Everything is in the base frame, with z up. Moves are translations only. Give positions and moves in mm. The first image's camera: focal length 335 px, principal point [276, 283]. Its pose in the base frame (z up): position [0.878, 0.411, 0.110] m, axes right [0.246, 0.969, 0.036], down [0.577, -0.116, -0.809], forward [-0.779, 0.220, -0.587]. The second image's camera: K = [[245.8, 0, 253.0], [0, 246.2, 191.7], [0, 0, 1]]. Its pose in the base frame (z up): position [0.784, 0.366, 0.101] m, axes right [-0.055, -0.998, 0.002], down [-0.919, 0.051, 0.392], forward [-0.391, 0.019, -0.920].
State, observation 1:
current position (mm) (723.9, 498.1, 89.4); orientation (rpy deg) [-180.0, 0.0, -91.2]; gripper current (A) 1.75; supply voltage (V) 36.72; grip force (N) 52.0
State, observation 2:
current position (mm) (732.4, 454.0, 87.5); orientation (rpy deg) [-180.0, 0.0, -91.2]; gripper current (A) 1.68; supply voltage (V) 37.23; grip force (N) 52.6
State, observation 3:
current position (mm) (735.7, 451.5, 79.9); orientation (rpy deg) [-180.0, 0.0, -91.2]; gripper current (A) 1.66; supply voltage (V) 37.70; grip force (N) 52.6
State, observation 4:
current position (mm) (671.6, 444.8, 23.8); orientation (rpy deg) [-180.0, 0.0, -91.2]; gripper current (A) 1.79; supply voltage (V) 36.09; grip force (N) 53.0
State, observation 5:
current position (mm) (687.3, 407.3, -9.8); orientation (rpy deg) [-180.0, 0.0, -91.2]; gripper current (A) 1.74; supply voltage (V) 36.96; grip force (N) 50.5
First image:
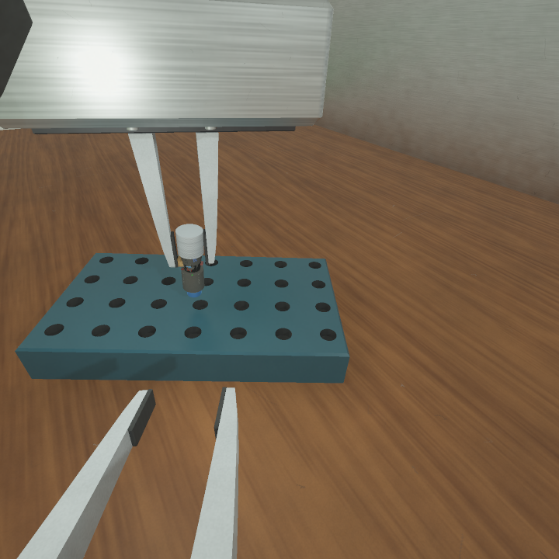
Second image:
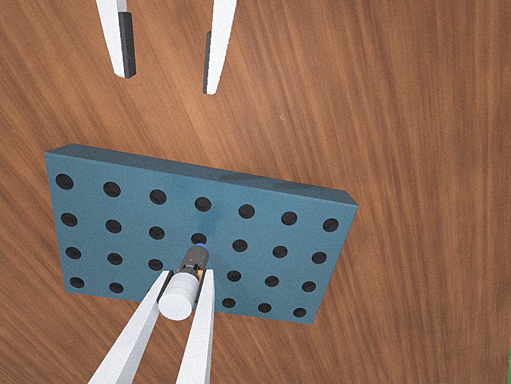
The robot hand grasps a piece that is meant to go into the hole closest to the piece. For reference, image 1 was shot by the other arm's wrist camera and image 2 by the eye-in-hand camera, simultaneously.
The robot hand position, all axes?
(687.3, 407.3, -9.8)
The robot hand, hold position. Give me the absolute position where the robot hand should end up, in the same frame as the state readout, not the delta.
(687.3, 407.3, -9.8)
